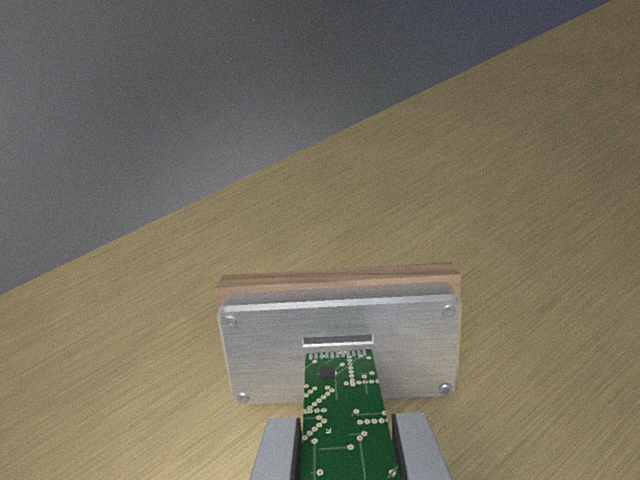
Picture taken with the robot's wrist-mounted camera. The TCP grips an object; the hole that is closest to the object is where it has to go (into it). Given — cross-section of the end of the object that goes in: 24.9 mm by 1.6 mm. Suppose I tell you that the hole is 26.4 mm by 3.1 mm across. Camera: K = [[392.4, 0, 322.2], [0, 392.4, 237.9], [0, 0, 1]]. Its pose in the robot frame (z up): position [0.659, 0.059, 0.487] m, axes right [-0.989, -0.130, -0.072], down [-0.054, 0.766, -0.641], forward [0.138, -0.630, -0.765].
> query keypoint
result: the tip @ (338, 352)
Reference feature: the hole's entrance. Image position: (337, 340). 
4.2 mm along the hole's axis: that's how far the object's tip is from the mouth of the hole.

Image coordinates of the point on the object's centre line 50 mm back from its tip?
(349, 470)
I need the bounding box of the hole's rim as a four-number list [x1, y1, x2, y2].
[303, 335, 372, 345]
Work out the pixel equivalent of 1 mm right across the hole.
2.6
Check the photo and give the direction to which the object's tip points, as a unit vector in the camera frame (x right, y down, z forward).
[-0.02, -0.34, 0.94]
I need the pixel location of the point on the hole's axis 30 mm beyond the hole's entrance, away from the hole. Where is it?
(339, 395)
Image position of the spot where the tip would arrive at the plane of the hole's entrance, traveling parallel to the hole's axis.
(338, 346)
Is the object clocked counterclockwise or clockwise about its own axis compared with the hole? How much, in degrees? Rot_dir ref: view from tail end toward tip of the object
0°
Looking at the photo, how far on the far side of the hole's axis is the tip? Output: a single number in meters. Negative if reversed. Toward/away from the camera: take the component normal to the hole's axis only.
0.0025
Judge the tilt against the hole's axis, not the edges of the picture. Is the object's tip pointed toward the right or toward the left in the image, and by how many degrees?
Toward the left, 2°
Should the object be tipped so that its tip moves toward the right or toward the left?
Its tip should move toward the right.
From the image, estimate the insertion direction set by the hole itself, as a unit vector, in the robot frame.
[0.13, -0.85, -0.51]
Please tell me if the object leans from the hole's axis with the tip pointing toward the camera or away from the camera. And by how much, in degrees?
toward, 1°
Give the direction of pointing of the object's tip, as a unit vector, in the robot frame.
[0.16, -0.85, -0.50]
